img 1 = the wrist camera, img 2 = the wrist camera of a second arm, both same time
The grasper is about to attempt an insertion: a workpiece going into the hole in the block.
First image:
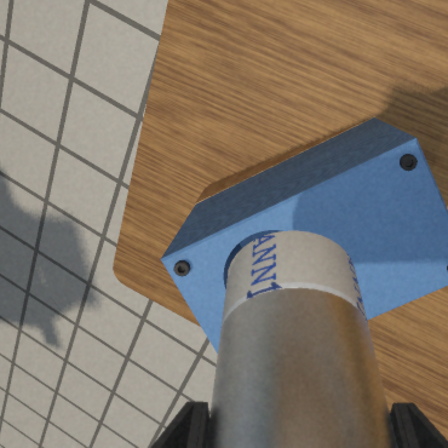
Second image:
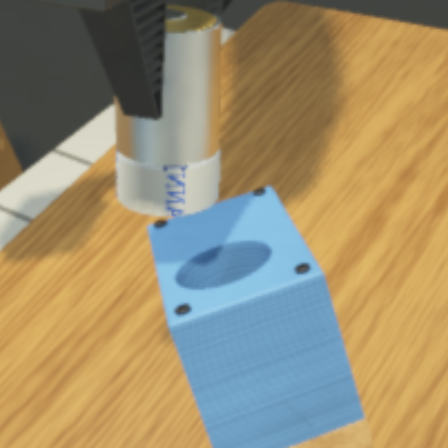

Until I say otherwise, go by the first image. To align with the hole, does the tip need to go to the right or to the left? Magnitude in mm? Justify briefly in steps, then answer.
Tip at (291, 279), hole at (274, 278)
Gap along the axis ≈ 25.7 mm
Pushed straight in, it lands at (289, 239)
Its miss has a component of 15.3 px to the right
Scale that way ≈ 3.08 px/mm
Offset = 15.3 / 3.08 = 5.0 mm
Answer: 5.0 mm left
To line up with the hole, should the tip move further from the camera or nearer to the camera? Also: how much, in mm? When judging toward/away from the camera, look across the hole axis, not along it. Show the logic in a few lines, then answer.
The first image: tip at (291, 279), hole at (274, 278)
The second image: tip at (168, 195), hole at (223, 264)
Let g be the gap along the axis, d the offset away from the first image's camera, and s the offset to the right in the first image
s ≈ 5.0 mm
In the first image it looks 0.2 mm out along the axis: 0.48 g + 0.88 d - 0.03 s = 0.2
In the second image it looks 27.7 mm out along the axis: 0.92 g - 0.17 d + 0.36 s = 27.7
Solving: g = 25.6 mm, d = -13.6 mm
Answer: 13.6 mm further
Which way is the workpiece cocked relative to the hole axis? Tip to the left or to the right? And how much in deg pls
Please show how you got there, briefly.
Tip at (291, 279)
30 mm back along its center line: (297, 395)
If it were straight, that would be at (295, 359)
The difference has a component of 2.6 px to the right
At about 5.23 px/mm, that's 2.6 / 5.23 = 0.5 mm
Its rear end leans asin(0.5 / 30) = 1° that way, so its tip points to the left
Answer: 1° left
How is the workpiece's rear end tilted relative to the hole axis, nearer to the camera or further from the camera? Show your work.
If it were straight, the workpiece would be seen about 29° from end-on
It's seen about 46° from end-on
Its rear end leans 46 - 29 = 17° further from the camera, so its tip points nearer to the camera
Answer: Further
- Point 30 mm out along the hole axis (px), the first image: (272, 335)
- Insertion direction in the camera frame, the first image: [0.01, -0.21, 0.98]
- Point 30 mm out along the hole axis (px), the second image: (197, 184)
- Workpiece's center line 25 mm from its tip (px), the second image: (168, 125)
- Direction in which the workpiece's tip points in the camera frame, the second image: [-0.10, 0.90, 0.42]
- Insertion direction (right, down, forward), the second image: [0.21, 0.90, 0.39]
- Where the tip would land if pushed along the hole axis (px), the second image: (191, 262)
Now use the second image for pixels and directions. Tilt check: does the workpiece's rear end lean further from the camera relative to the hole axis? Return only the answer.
No
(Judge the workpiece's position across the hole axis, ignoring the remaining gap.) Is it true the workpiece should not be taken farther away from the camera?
Yes
